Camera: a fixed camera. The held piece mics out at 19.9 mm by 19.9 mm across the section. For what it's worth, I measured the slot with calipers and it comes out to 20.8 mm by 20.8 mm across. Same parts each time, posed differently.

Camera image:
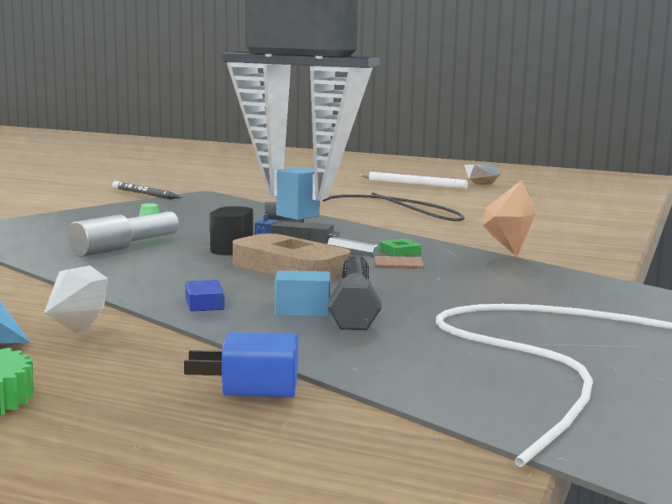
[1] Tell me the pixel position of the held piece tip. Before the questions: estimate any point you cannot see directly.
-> [297, 216]

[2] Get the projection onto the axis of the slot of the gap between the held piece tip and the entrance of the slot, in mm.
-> 19.3

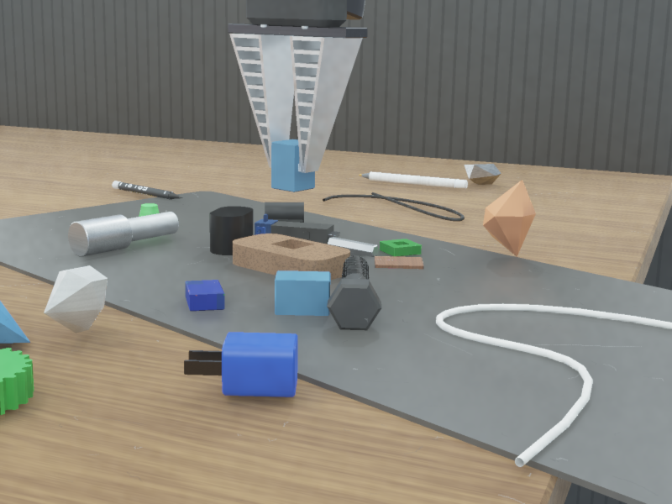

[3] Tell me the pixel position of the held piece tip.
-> [293, 188]

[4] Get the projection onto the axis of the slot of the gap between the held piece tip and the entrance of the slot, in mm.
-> 36.8
